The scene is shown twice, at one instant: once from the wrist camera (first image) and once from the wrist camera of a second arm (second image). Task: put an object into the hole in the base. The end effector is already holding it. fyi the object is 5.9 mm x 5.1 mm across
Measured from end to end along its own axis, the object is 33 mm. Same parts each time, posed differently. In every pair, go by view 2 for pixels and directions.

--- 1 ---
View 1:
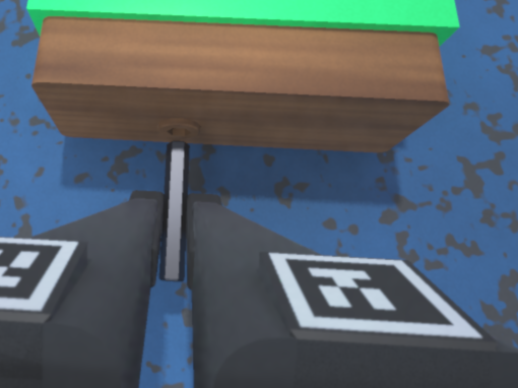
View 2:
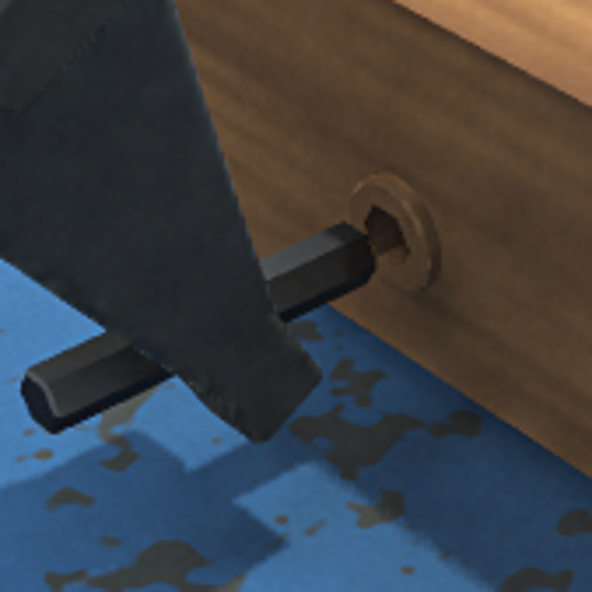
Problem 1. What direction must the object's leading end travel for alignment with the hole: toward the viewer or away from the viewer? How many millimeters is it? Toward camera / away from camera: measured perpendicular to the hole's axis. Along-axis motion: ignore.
0.0 mm
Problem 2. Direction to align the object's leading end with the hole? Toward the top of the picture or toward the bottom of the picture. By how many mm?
0.0 mm
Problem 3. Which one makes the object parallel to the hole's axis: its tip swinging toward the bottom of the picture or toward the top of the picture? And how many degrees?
0°
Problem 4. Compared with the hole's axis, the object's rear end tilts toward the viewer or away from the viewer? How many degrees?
0°
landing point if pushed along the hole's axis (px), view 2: (386, 238)

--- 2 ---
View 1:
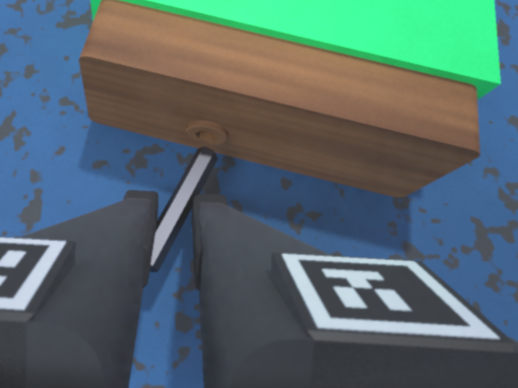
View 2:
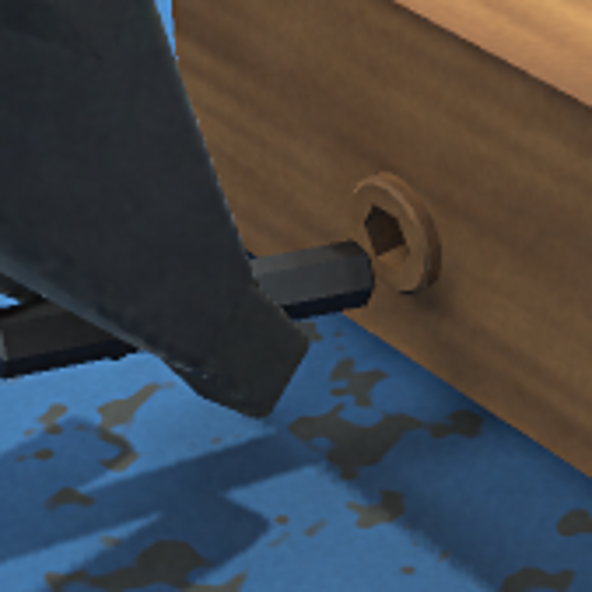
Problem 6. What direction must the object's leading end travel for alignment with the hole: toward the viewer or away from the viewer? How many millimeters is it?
away, 0.4 mm
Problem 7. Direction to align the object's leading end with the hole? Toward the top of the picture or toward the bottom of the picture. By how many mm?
up, 1.8 mm
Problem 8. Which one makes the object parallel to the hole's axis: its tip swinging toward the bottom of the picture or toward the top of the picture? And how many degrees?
up, 13°
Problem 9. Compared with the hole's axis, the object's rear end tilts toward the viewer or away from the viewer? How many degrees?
away, 8°
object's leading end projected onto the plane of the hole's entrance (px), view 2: (397, 255)

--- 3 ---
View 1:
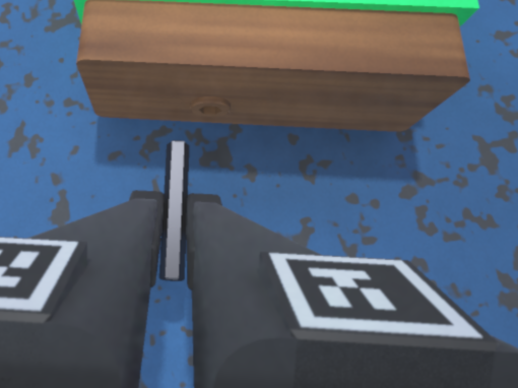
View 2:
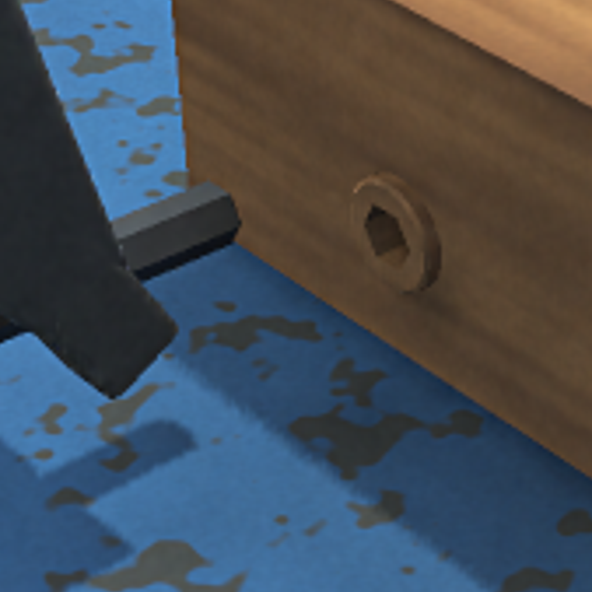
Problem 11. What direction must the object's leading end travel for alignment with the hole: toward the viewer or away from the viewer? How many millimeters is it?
toward, 4.2 mm
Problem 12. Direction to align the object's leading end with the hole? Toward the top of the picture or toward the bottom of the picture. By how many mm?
down, 8.1 mm
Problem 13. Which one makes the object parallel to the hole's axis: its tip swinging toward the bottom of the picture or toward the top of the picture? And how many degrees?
up, 1°
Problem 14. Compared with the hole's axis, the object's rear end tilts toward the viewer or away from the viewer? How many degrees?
toward, 1°
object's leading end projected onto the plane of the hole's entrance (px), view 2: (326, 165)
